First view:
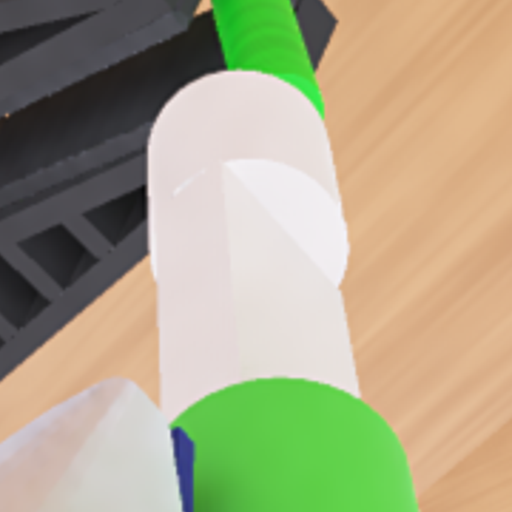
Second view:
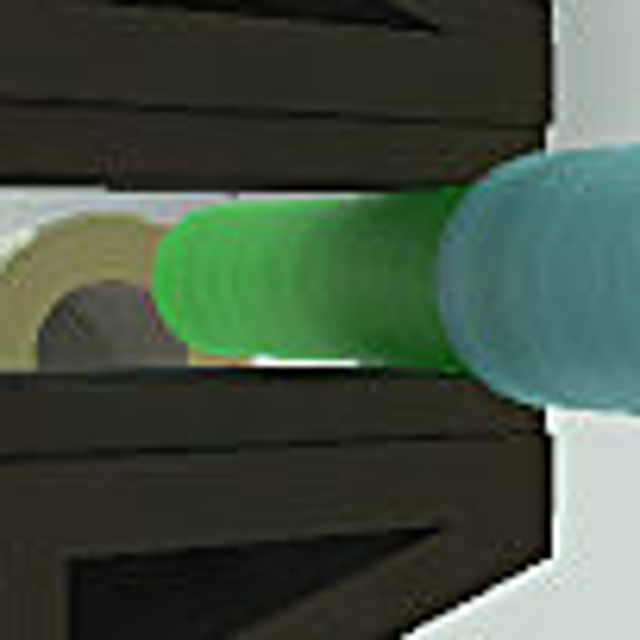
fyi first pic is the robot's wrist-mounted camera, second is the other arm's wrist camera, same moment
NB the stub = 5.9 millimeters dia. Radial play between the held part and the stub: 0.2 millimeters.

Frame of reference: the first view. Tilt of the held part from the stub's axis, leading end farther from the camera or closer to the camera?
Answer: farther
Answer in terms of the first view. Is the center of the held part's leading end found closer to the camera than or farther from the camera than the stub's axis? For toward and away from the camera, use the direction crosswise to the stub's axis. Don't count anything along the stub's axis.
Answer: closer
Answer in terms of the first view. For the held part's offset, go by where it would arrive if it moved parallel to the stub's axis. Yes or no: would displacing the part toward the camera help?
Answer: No
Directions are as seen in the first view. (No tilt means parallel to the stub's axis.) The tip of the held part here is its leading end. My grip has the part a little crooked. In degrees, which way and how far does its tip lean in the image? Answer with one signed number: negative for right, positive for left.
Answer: -3°
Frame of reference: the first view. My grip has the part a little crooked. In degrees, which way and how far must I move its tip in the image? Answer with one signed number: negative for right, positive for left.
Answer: 3°
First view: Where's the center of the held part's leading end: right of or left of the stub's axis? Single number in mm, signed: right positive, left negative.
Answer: -3.7
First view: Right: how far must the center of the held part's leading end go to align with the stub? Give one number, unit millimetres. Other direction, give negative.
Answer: 3.7
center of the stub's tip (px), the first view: (283, 113)
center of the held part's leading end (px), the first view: (238, 156)
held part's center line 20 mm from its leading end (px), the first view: (254, 296)
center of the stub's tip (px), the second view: (226, 279)
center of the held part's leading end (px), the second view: (111, 357)
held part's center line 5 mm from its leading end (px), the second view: (80, 363)
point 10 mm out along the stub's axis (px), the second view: (162, 279)
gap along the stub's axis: 8.1 mm
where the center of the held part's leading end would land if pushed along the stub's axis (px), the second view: (160, 361)
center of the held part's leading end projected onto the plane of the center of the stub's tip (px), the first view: (225, 104)
